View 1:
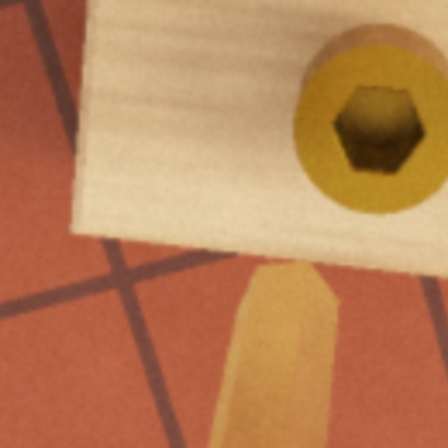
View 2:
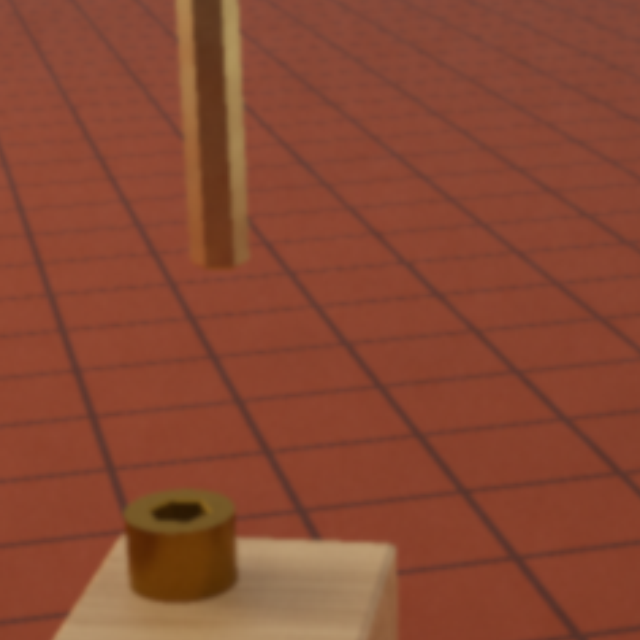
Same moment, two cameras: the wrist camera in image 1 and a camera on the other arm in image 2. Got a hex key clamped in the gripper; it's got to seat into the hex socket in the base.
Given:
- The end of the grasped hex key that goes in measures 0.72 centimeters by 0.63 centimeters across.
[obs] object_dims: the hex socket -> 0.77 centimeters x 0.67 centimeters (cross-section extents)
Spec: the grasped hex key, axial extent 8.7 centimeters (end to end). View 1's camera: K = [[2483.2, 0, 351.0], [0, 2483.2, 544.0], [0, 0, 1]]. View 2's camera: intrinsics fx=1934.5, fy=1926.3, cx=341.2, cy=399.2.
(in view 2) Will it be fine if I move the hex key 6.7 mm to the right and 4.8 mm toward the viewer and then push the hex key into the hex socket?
Not yet. That move goes the wrong way. Roll the hex key 12.4° clockwise, as seen from its tail end. Shift the hex key 6.7 mm to the left and 4.8 mm toward the viewer. Then push it straight in.
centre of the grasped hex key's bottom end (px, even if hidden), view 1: [288, 303]
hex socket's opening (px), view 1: [378, 131]
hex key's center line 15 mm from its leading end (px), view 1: [278, 369]
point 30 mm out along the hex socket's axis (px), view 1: [374, 225]
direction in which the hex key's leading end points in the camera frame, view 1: [0.02, -0.38, 0.93]
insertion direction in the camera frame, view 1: [0.02, -0.38, 0.93]
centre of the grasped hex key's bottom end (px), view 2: [220, 264]
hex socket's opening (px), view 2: [179, 510]
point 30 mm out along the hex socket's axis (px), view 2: [165, 283]
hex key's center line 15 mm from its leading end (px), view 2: [214, 144]
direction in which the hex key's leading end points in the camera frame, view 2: [0.03, 0.94, 0.34]
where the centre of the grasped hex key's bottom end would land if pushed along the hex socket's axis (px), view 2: [231, 493]
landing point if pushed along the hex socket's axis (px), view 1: [304, 197]
